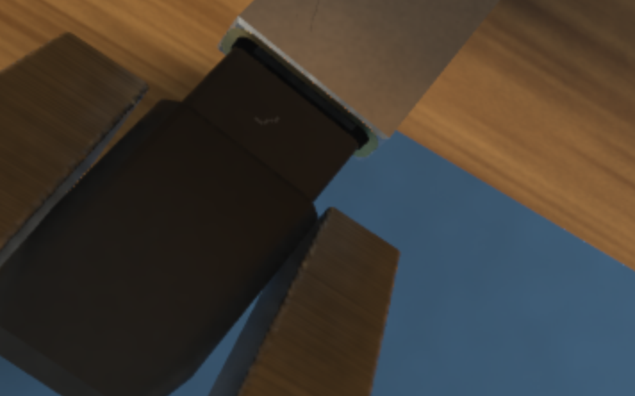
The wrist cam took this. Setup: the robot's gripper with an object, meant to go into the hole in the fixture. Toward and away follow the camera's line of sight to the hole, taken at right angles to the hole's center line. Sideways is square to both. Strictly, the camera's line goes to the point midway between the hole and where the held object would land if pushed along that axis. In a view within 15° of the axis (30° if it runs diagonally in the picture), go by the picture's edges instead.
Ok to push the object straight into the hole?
Yes. It's lined up and straight, so push it straight in.
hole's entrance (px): (300, 94)
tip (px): (294, 101)
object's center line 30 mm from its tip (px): (96, 323)
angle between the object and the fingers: 33 degrees
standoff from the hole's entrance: 1.2 mm
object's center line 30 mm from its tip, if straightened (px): (96, 323)
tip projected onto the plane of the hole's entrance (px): (301, 94)
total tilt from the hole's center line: 0 degrees
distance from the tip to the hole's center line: 0.1 mm
